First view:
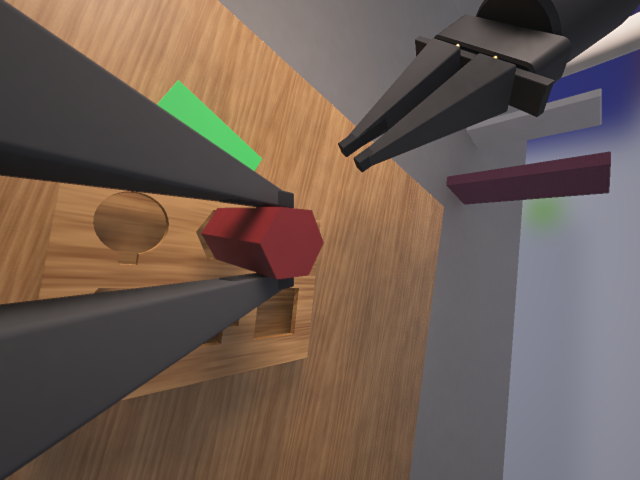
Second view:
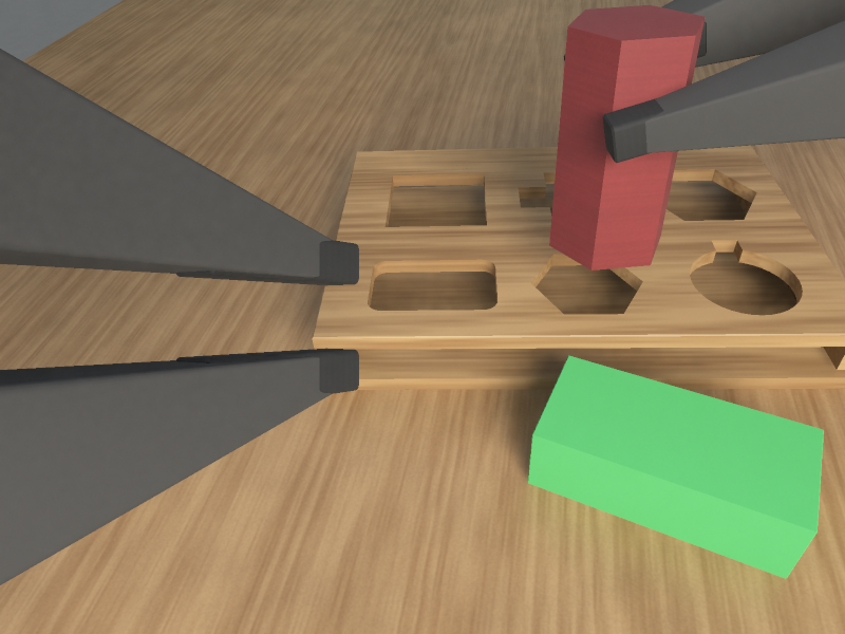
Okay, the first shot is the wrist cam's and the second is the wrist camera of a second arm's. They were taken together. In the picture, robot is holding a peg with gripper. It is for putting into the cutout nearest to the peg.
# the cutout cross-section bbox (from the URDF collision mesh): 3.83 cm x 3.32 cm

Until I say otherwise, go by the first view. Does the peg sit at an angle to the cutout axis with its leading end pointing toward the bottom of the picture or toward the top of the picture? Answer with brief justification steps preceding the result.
Leading end at (230, 233)
50 mm back along its center line: (274, 240)
If it were straight, that would be at (275, 233)
The difference has a component of 6.9 px toward the bottom of the picture
At about 1.96 px/mm, that's 6.9 / 1.96 = 3.5 mm
Its back end leans asin(3.5 / 50) = 4° that way, so its leading end points toward the top of the picture
Answer: up
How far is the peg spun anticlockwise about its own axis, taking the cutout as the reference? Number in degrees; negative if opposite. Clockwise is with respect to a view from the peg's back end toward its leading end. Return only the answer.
7
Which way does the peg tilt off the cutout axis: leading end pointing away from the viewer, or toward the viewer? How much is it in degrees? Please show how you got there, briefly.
If it were straight, the peg would be seen about 26° from end-on
It's seen about 25° from end-on
Its back end leans 26 - 25 = 1° toward the viewer, so its leading end points away from the viewer
Answer: away, 1 degree
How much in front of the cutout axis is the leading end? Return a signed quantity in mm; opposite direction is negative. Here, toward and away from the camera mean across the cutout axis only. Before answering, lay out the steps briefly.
The first view: leading end at (230, 233), cutout at (224, 235)
The second view: leading end at (605, 241), cutout at (586, 282)
Let g be the gap along the axis, d the offset away from the first view's camera, and s the offset downward in the first view
s ≈ -1.3 mm
In the first view it looks 4.0 mm out along the axis: 0.41 g + 0.91 d + 0.01 s = 4.0
In the second view it looks 14.1 mm out along the axis: 0.78 g - 0.23 d + 0.58 s = 14.1
Solving: g = 18.0 mm, d = -3.7 mm
Answer: 3.7
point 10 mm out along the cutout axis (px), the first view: (230, 235)
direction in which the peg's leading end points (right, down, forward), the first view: [-0.68, -0.08, 0.73]
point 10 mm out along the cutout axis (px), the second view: (590, 259)
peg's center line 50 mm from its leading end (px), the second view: (627, 87)
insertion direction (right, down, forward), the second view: [0.05, 0.74, 0.67]
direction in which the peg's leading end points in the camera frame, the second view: [0.05, 0.79, 0.61]
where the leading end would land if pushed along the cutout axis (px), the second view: (598, 283)
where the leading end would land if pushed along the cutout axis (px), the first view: (218, 234)
